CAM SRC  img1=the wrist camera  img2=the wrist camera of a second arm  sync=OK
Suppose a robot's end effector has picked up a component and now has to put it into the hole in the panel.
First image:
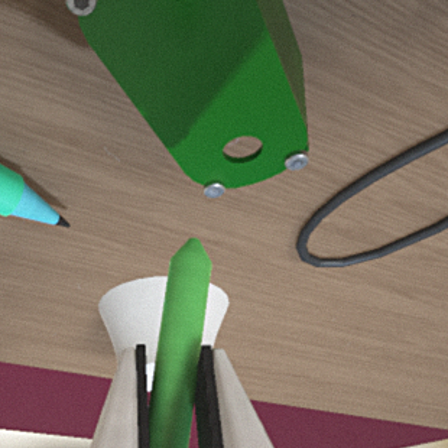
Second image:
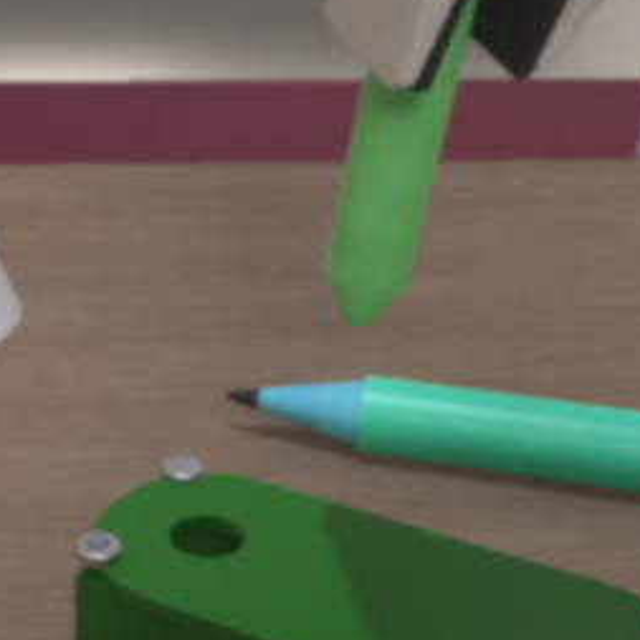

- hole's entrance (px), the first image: x=242, y=150
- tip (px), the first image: x=193, y=240
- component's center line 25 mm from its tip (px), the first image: x=182, y=326
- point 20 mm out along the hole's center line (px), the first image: x=245, y=209
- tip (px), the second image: x=354, y=322
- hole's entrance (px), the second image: x=207, y=536
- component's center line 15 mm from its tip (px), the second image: x=378, y=216
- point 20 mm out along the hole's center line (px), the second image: x=213, y=420
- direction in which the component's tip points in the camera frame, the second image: [-0.14, 0.89, 0.43]
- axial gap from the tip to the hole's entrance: 36 mm
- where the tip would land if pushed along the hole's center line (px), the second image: x=330, y=537
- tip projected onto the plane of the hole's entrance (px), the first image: x=191, y=128

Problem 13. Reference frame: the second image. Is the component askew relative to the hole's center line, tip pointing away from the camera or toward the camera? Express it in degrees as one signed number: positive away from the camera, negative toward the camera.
-5

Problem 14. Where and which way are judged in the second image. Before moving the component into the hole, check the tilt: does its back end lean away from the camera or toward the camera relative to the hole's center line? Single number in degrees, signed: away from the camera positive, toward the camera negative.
+5

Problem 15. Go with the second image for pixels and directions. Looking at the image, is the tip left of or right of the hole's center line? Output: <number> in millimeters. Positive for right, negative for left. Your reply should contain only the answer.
+19

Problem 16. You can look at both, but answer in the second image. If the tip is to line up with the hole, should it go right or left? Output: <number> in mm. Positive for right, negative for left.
-19

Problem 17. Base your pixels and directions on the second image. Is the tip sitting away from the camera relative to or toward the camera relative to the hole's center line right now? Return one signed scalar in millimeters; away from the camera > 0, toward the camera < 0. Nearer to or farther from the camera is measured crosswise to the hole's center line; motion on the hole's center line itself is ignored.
+3
